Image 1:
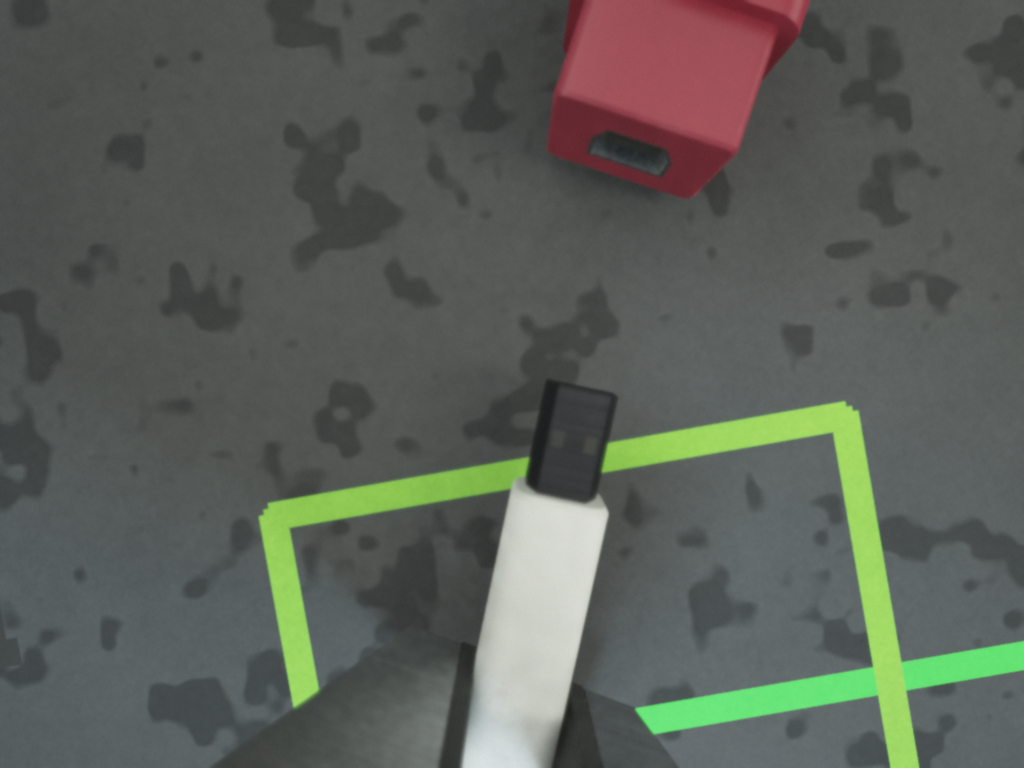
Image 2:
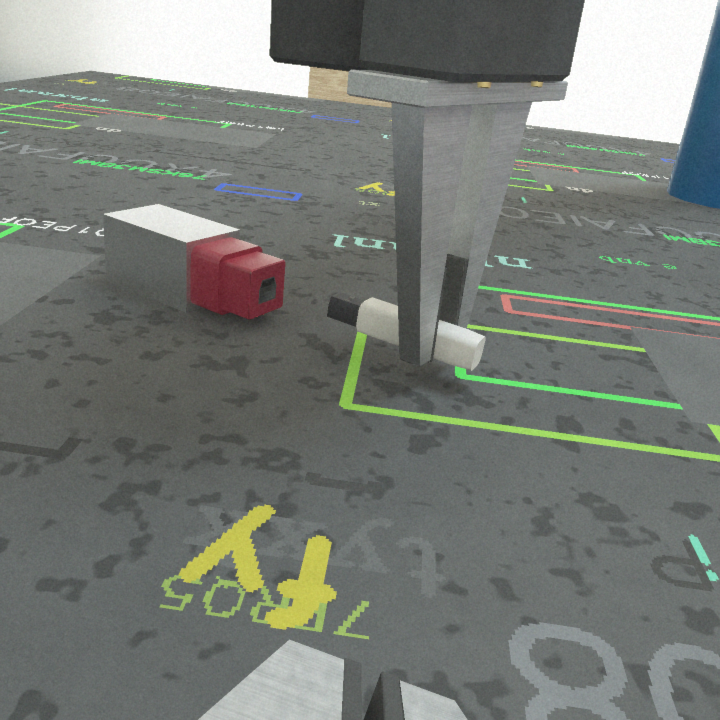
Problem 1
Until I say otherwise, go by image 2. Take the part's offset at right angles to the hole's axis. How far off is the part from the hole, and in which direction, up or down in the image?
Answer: 3 mm up
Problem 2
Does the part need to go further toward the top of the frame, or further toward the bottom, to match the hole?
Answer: Further toward the bottom
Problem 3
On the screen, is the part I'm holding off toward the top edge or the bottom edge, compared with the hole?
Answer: top
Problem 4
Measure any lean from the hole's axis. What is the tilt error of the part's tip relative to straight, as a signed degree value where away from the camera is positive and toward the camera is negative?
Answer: -7°
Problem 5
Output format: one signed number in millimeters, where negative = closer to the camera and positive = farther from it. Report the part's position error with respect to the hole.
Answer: 2
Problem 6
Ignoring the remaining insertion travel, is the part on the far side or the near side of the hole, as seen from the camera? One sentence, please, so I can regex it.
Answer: It is on the far side.
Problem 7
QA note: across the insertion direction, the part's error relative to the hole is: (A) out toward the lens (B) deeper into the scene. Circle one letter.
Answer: B
